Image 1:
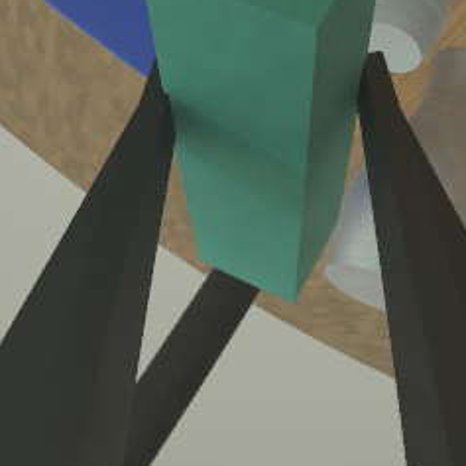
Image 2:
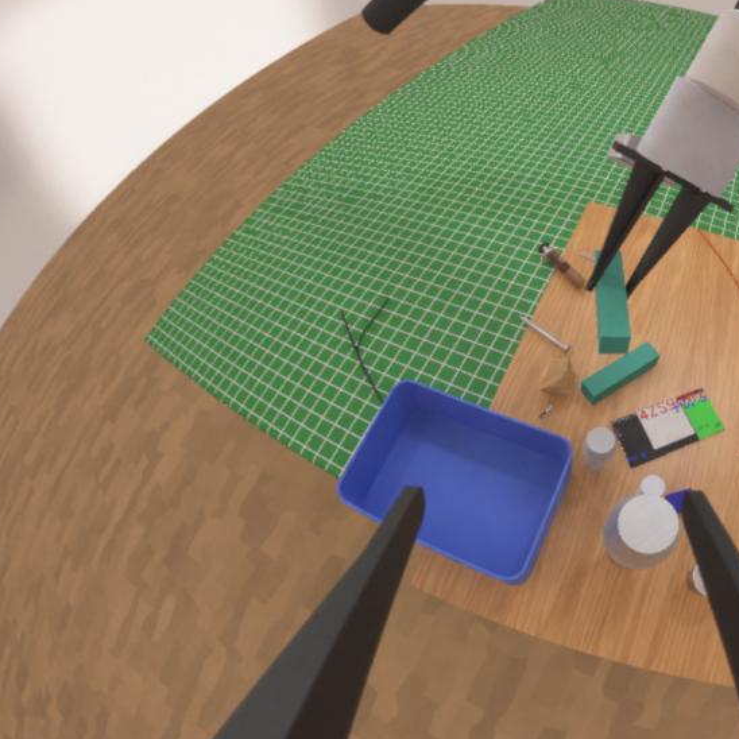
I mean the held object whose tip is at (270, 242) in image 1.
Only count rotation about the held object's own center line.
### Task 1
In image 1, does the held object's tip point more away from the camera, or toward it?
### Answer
Away
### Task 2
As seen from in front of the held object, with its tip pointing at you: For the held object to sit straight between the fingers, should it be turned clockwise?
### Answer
Yes
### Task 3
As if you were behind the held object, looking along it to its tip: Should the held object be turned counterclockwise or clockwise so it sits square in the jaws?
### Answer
Counterclockwise
